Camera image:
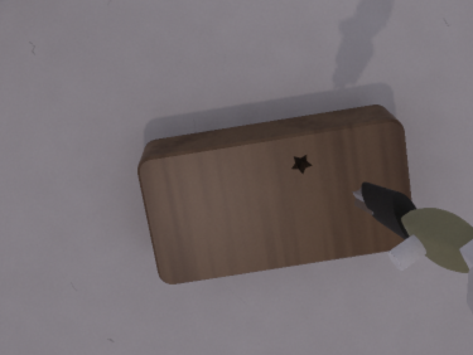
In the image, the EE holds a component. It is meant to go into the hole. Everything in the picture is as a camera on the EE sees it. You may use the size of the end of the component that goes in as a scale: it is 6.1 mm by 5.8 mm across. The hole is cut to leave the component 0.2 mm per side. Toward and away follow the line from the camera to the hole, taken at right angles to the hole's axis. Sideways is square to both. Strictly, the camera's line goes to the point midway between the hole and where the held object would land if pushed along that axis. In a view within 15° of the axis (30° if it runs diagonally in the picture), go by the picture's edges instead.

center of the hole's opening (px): (301, 163)
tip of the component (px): (361, 195)
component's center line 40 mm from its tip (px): (452, 242)
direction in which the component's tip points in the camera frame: [-0.23, 0.00, 0.97]
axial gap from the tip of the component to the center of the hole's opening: 27 mm
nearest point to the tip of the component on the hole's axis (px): (315, 200)
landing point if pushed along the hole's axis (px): (340, 159)
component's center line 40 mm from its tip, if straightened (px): (410, 280)
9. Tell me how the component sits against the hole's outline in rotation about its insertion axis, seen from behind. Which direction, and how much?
Counterclockwise, 19 degrees
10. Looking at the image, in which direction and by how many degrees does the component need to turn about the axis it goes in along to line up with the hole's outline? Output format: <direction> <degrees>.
clockwise 19
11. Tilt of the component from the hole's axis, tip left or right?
left
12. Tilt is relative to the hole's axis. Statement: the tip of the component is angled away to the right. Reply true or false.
false
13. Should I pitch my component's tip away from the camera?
No.
